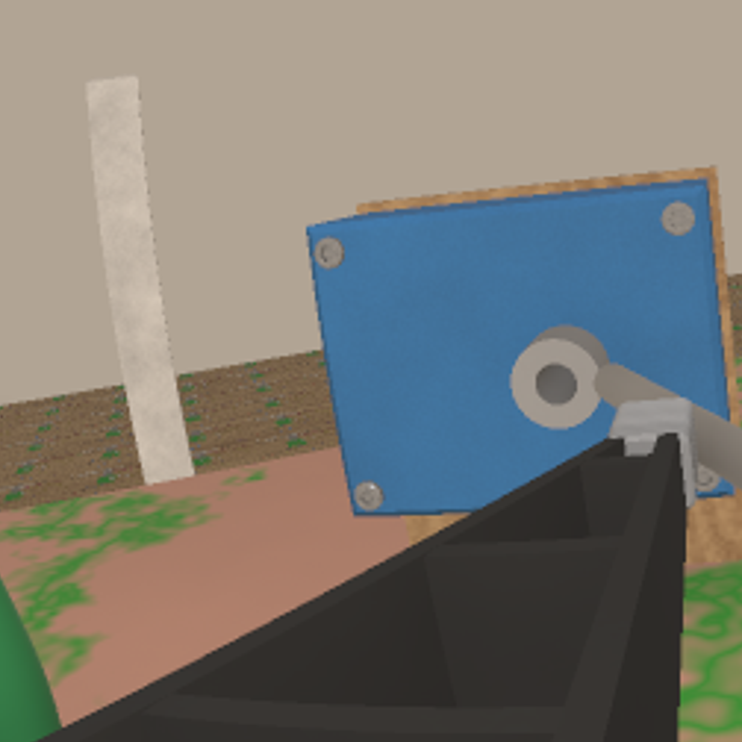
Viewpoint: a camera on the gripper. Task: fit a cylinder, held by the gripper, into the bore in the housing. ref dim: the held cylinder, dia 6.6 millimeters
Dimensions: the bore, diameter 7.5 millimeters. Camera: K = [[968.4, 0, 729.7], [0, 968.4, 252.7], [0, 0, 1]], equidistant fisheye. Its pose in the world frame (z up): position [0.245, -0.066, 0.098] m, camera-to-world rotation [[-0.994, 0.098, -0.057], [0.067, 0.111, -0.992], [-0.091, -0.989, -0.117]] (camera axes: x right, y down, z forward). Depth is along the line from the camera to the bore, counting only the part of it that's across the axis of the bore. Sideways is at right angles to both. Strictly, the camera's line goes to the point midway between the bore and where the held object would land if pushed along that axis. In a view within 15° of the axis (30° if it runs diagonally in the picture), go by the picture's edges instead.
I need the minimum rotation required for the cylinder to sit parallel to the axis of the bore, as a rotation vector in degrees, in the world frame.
[-1, 0, -24]
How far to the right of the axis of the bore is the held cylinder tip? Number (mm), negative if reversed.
8.3
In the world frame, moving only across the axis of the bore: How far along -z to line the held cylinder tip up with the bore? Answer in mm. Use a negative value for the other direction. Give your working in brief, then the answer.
Move right ≈ -8.3 mm, along [-0.82, 0.05, -0.57]
Move to the far side ≈ 6.7 mm, along [0.57, -0.03, -0.82]
z: -8.3 × -0.57 + 6.7 × -0.82 = -0.8 mm
=> 0.8
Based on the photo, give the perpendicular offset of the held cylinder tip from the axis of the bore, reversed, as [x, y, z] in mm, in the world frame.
[10.6, -0.6, -0.7]
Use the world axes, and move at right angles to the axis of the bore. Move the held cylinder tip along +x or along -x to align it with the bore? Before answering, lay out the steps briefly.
Move right ≈ -8.3 mm, along [-0.82, 0.05, -0.57]
Move to the far side ≈ 6.7 mm, along [0.57, -0.03, -0.82]
x: -8.3 × -0.82 + 6.7 × 0.57 = 10.6 mm
=> +x
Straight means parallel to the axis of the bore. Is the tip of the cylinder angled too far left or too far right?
Too far left
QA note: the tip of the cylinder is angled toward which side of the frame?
Left
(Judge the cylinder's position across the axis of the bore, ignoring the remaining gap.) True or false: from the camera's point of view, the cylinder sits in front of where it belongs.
True
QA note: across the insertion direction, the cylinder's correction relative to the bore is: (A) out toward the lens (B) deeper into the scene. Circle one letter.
B
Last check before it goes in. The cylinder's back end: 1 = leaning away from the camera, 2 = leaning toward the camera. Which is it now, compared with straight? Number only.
2
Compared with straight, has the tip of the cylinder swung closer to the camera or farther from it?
farther
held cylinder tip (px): (612, 382)
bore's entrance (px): (556, 384)
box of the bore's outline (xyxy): [535, 363, 577, 405]
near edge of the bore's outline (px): (565, 366)
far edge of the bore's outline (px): (546, 402)
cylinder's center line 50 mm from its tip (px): (734, 454)
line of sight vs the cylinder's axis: 20°
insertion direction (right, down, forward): [-0.01, -0.12, 0.99]
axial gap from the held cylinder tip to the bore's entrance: 4.7 mm
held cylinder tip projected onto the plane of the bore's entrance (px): (615, 375)
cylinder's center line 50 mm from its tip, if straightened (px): (568, 484)
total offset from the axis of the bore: 10.7 mm
